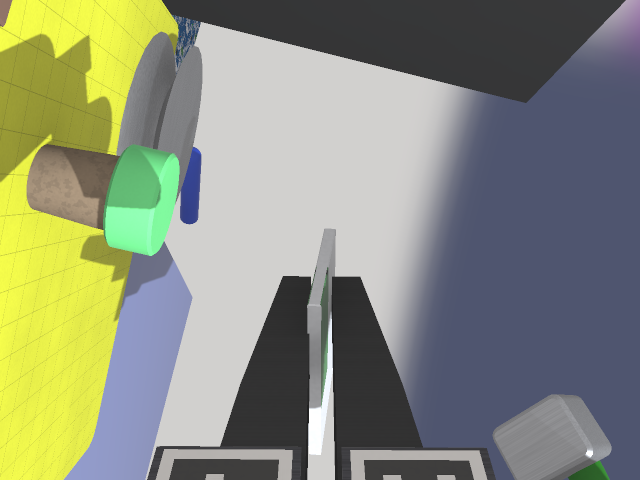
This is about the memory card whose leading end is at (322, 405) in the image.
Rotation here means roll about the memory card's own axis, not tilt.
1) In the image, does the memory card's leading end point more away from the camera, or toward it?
away
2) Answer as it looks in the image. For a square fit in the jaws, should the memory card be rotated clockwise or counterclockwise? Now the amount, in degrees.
6 degrees counterclockwise
